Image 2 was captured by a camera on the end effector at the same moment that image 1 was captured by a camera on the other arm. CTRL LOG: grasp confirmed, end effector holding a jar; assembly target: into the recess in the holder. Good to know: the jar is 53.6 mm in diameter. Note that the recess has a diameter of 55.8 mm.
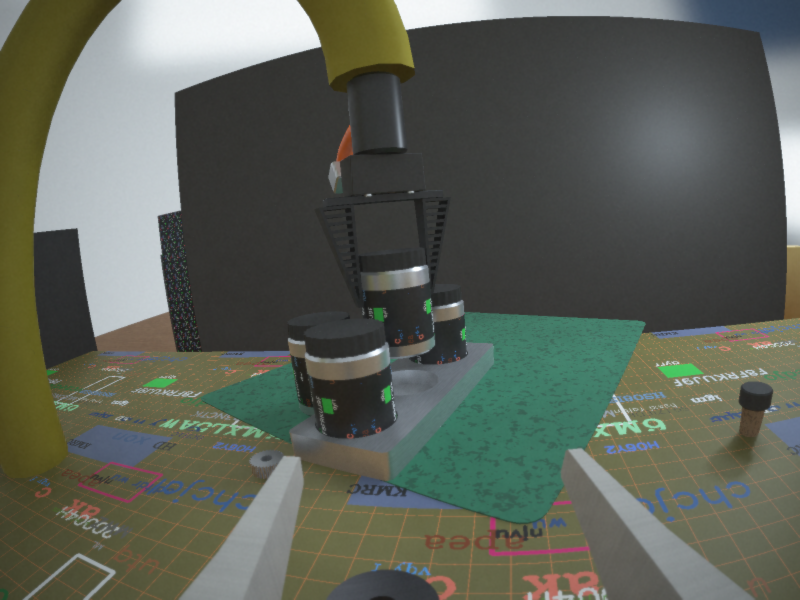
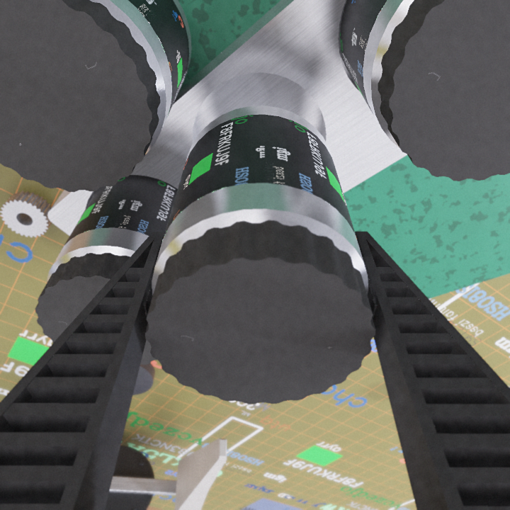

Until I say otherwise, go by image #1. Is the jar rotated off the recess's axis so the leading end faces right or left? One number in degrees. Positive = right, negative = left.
0
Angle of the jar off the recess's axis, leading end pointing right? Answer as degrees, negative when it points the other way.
0
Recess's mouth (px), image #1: (404, 381)
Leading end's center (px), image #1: (401, 348)
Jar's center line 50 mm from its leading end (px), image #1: (394, 285)
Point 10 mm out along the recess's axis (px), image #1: (403, 370)
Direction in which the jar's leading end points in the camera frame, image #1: [0.10, 0.98, 0.18]
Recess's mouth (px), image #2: (259, 142)
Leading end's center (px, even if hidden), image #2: (259, 176)
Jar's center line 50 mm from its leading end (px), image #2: (259, 267)
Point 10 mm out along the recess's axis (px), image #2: (259, 153)
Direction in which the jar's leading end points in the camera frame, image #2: [0.01, -0.64, 0.77]
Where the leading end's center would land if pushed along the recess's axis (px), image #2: (259, 143)
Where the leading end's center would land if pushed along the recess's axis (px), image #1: (404, 382)
